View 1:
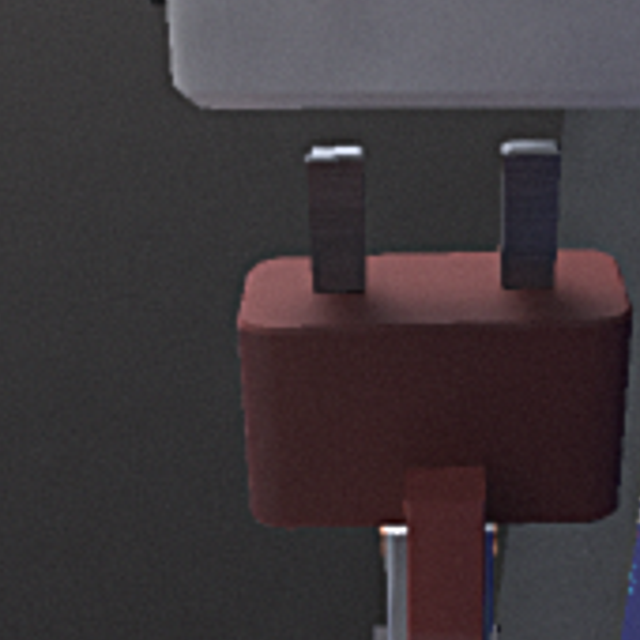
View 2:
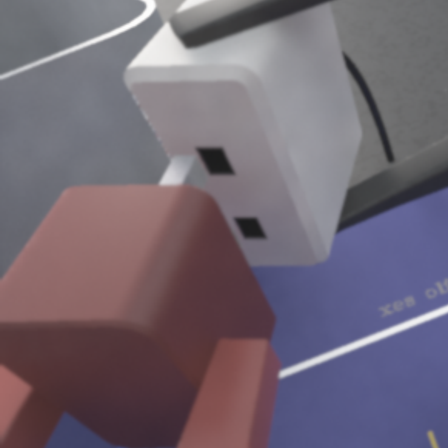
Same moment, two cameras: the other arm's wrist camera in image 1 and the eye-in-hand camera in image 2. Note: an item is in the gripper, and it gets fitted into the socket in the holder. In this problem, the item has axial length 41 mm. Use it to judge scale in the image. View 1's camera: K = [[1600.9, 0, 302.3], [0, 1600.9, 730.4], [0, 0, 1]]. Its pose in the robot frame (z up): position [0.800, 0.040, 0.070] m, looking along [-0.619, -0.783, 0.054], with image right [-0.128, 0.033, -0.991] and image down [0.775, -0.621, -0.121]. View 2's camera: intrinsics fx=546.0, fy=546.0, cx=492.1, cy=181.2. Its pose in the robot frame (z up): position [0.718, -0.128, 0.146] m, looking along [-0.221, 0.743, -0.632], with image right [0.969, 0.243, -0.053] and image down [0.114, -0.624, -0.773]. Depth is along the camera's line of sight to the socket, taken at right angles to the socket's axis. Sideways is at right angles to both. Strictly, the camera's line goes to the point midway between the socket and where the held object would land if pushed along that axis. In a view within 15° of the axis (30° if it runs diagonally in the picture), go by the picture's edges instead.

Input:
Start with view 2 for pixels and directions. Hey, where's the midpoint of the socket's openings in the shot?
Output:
(234,197)

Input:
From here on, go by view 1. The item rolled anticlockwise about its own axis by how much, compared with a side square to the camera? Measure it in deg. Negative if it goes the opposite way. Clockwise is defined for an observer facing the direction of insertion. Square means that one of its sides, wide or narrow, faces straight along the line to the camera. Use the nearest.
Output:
-1

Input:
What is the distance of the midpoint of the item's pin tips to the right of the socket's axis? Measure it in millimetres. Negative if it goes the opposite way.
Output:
-6.6

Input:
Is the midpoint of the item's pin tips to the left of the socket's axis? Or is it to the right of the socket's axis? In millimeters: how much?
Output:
left, 6.6 mm

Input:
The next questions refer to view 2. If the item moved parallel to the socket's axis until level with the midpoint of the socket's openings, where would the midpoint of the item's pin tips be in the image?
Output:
(226,176)

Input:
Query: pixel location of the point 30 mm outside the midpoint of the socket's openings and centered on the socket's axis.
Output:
(180,311)

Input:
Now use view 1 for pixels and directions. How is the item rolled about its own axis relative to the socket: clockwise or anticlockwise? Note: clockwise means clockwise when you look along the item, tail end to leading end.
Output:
clockwise

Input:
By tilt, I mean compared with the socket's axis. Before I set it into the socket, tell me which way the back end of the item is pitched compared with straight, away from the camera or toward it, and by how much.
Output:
Toward the camera by 2°

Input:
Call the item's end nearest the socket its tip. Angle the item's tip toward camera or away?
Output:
toward

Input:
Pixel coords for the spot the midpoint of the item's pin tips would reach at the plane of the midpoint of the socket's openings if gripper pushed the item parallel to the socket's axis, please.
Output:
(434,73)

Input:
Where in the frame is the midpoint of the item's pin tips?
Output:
(433,148)

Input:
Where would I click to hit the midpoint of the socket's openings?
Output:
(495,71)

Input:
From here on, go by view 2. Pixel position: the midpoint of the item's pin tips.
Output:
(212,203)
